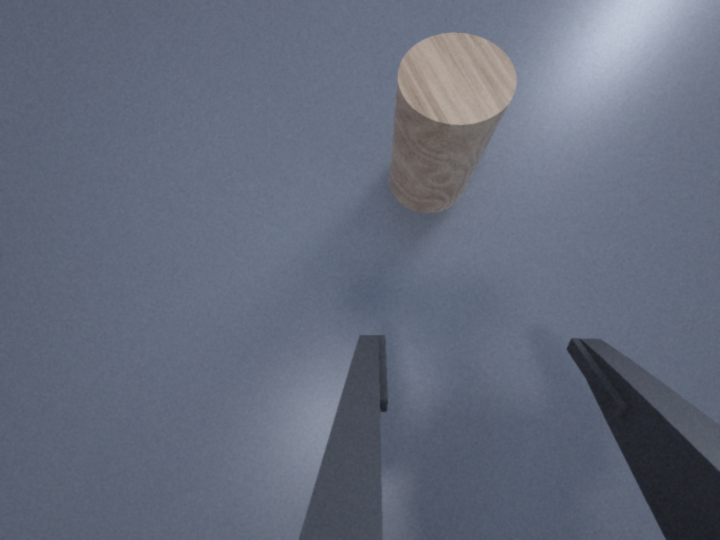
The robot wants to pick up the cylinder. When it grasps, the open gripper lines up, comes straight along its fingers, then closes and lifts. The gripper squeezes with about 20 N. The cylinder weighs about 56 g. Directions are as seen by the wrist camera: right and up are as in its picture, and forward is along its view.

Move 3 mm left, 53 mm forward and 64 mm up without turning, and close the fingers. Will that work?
No

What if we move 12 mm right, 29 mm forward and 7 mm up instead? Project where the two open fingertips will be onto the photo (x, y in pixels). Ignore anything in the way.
[407, 308] and [551, 310]

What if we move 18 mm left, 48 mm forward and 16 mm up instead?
[341, 285] and [466, 286]

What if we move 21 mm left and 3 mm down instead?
[323, 347] and [504, 350]

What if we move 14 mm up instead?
[385, 297] and [567, 299]

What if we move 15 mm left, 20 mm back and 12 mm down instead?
[336, 399] and [560, 405]

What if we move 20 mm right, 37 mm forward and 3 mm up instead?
[421, 316] and [558, 318]
